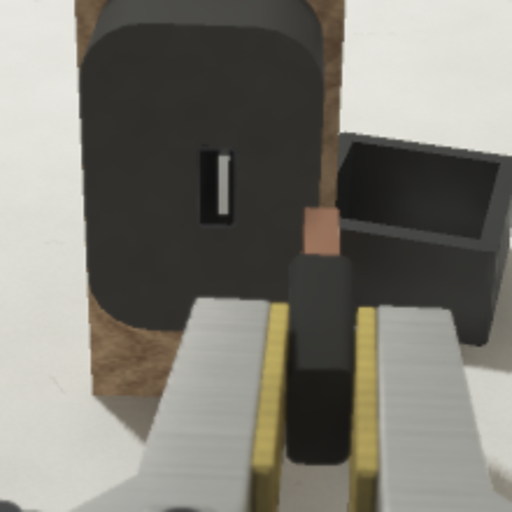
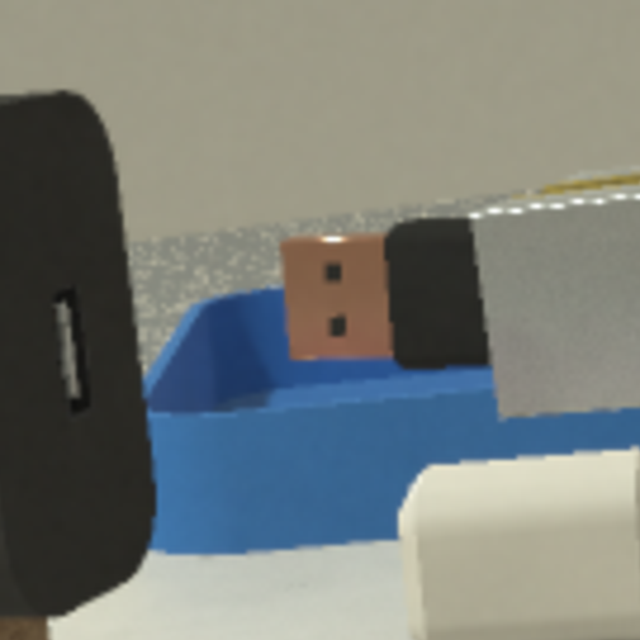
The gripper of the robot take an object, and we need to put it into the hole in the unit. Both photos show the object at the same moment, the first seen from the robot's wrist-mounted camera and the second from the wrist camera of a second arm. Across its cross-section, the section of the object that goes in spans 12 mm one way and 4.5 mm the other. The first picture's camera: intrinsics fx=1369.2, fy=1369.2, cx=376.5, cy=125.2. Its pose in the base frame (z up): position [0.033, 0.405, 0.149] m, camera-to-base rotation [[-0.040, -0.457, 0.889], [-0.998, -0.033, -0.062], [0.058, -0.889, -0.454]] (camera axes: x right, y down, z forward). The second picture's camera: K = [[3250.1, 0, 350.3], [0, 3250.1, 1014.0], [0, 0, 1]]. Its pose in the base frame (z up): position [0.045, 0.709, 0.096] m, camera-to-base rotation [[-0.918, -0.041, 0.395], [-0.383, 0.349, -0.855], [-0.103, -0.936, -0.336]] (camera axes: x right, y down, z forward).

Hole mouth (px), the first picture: (216, 187)
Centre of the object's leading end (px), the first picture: (319, 246)
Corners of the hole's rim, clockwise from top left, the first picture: (200, 149), (234, 150), (233, 225), (200, 224)
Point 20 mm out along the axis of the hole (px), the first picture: (207, 264)
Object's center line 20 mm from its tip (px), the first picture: (319, 340)
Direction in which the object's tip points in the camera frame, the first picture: [-0.04, -0.48, 0.88]
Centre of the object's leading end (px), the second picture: (292, 297)
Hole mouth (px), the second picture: (72, 351)
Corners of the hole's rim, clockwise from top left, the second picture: (53, 293), (75, 286), (91, 407), (69, 416)
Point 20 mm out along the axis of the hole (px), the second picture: (251, 343)
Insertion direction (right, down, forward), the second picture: [-0.92, -0.04, 0.39]
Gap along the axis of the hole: 18.4 mm
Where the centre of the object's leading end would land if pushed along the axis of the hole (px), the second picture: (132, 305)
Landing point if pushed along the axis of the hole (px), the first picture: (319, 177)
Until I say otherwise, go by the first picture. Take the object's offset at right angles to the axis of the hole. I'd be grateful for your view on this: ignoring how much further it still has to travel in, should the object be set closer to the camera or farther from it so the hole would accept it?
farther
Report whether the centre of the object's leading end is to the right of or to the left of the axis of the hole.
Right
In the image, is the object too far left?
No
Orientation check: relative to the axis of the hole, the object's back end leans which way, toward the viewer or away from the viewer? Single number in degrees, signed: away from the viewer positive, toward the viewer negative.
1
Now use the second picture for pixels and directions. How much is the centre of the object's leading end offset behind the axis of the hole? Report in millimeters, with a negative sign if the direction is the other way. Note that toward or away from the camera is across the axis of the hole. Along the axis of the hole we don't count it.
14.0
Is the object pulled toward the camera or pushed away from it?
pushed
